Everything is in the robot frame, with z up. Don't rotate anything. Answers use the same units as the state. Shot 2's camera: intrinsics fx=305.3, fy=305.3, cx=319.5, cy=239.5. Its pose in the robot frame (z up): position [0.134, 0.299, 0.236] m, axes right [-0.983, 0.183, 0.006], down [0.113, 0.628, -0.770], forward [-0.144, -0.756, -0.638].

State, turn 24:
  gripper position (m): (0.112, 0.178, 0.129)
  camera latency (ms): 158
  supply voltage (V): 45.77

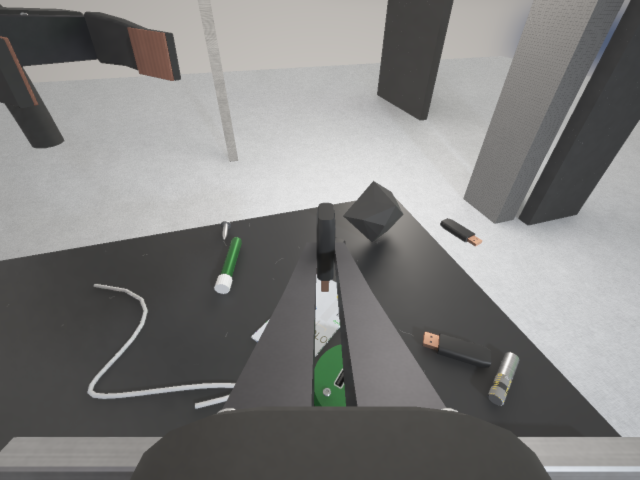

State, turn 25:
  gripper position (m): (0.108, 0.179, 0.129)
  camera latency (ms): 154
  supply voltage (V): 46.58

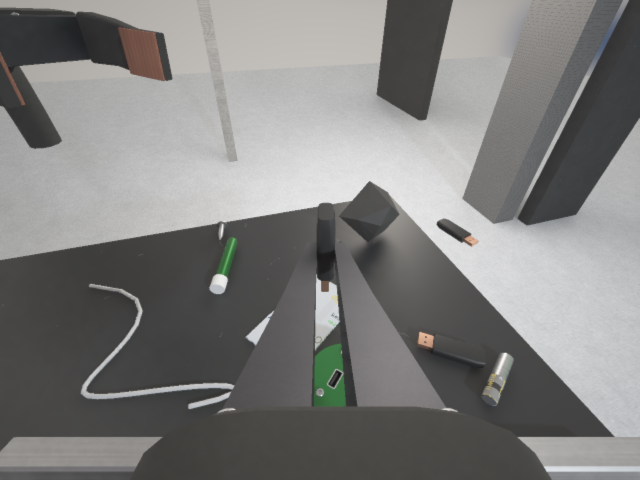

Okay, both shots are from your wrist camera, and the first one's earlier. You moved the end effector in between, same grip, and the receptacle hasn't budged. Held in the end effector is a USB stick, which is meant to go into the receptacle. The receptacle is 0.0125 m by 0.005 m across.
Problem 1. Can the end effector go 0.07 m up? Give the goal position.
(0.108, 0.179, 0.199)
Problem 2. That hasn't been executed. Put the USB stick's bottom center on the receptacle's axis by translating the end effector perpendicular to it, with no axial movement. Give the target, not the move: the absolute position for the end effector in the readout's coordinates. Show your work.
Now at (0.108, 0.179, 0.129)
Move by (-0.005, 0.019, 0.000)
x: 0.108 - 0.005 = 0.103
y: 0.179 + 0.019 = 0.198
z: 0.129 + 0.000 = 0.129
Answer: (0.103, 0.198, 0.129)
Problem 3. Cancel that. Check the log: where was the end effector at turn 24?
(0.112, 0.178, 0.129)
